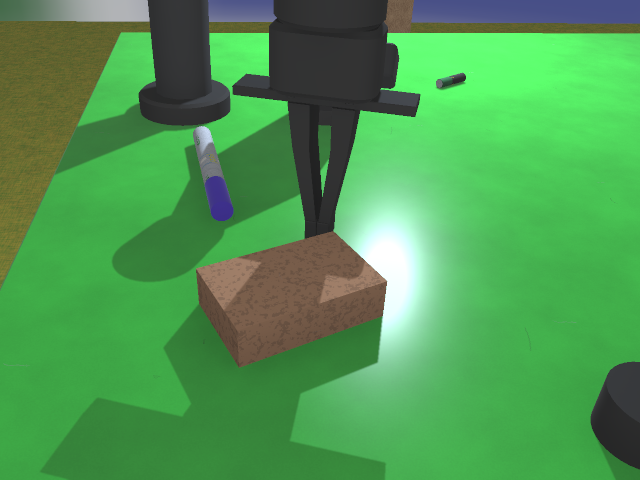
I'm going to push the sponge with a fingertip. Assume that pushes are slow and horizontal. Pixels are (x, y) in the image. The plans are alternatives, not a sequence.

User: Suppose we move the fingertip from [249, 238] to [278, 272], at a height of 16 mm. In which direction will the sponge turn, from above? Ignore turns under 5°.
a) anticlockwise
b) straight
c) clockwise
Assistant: b

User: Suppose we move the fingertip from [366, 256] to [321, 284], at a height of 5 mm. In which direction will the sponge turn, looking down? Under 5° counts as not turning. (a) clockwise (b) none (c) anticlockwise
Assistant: b

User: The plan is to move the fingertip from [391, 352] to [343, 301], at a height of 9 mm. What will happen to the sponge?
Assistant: It slides, and turns counterclockwise by about 20° (seen from above).

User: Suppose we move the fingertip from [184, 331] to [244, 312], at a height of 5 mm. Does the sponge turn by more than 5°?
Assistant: No.

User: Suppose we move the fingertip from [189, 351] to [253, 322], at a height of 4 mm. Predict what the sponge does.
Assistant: It slides along with almost no turn.

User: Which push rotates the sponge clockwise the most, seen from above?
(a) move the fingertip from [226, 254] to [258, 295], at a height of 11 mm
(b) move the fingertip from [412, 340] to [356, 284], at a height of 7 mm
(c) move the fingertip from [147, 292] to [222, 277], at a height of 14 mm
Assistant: (c)

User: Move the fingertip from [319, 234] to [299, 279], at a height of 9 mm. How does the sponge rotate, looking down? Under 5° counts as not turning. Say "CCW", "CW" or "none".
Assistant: CW

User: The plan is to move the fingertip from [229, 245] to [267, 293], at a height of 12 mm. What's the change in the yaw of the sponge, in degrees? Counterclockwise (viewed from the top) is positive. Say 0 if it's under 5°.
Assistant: 27

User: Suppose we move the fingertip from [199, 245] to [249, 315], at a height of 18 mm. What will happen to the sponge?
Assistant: It slides, and turns counterclockwise by about 45° (seen from above).

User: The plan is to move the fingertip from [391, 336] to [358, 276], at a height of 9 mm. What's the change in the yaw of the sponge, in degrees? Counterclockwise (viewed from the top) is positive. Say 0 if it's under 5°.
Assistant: 33
